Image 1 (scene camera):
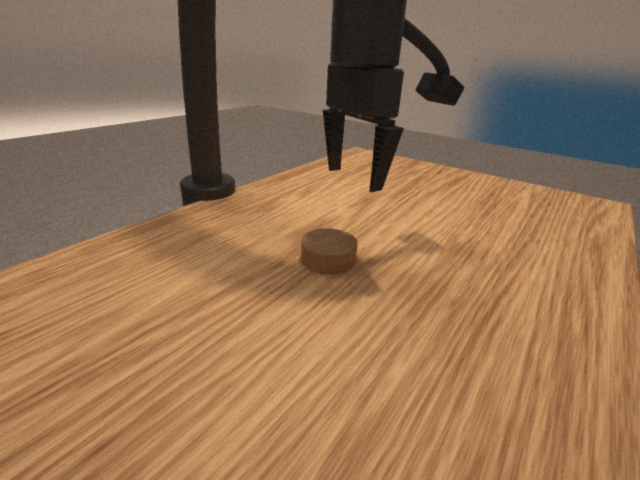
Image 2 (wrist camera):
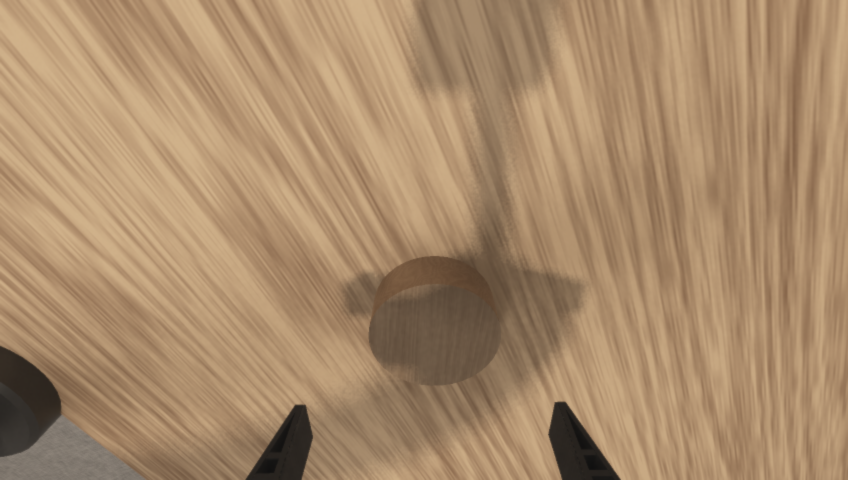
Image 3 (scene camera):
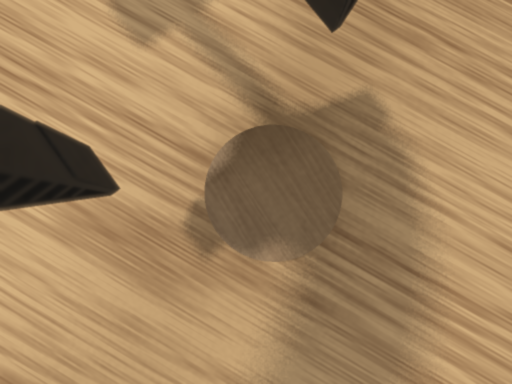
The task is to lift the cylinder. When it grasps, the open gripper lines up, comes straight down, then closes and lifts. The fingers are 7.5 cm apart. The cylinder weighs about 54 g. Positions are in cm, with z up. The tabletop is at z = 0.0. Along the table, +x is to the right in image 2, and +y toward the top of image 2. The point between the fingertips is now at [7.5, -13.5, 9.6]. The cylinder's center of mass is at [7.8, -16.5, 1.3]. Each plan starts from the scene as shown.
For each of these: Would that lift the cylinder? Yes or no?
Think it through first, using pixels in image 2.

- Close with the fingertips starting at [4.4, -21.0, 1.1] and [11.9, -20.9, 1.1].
Open fingertips: [375, 379] and [502, 378]
Their height above the table: 1.1 cm
Way in: clear.
Between the pads: nothing. They close 0.3 cm to the side of it.
Answer: No

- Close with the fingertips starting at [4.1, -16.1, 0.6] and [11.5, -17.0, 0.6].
Open fingertips: [364, 307] and [500, 321]
Their height above the table: 0.6 cm
Way in: clear.
The fingers overlap it by 2.0 cm from their tips.
Width at the pads: 6.6 cm
Once gripped, the pads press on it head-on.
Weight: about 54 g
Center of mass: [434, 322], 0.0 cm horizontally from the middle of where it's gripped
The pads can hold that.
Answer: Yes

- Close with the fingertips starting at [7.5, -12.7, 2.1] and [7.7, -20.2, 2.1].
Open fingertips: [427, 268] and [430, 382]
Their height above the table: 2.1 cm
Way in: clear.
The fingers overlap it by 0.5 cm from their tips.
Width at the pads: 6.5 cm
Once gripped, the pads press on it head-on.
Weight: about 54 g
Center of mass: [434, 322], 0.3 cm horizontally from the middle of where it's gripped
The pads can hold that.
Answer: Yes

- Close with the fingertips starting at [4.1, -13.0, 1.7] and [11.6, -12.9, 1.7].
Open fingertips: [358, 271] and [514, 268]
Their height above the table: 1.7 cm
Way in: clear.
The fingers overlap it by 0.9 cm from their tips.
They meet a corner or a slope.
That's too steep for friction to hold.
Answer: No

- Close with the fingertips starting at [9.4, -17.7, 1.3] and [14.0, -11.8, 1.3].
Open fingertips: [462, 338] and [564, 243]
Their height above the table: 1.3 cm
Way in: a finger hits the cylinder at [474, 362].
Answer: No

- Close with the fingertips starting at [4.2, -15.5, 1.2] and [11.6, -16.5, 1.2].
Open fingertips: [364, 306] and [505, 321]
Their height above the table: 1.2 cm
Way in: clear.
The fingers overlap it by 1.3 cm from their tips.
Width at the pads: 6.6 cm
Once gripped, the pads press on it head-on.
Weight: about 54 g
Center of mass: [434, 322], 0.5 cm horizontally from the middle of where it's gripped
The pads can hold that.
Answer: Yes

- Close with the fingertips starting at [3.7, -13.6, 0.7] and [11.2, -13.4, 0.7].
Open fingertips: [354, 268] and [501, 266]
Their height above the table: 0.7 cm
Way in: clear.
The fingers overlap it by 1.9 cm from their tips.
They meet a corner or a slope.
That's too steep for friction to hold.
Answer: No

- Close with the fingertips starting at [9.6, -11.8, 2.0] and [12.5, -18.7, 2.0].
Open fingertips: [475, 251] and [520, 362]
Their height above the table: 2.0 cm
Way in: clear.
The fingers overlap it by 0.5 cm from their tips.
They meet a corner or a slope.
That's too steep for friction to hold.
Answer: No
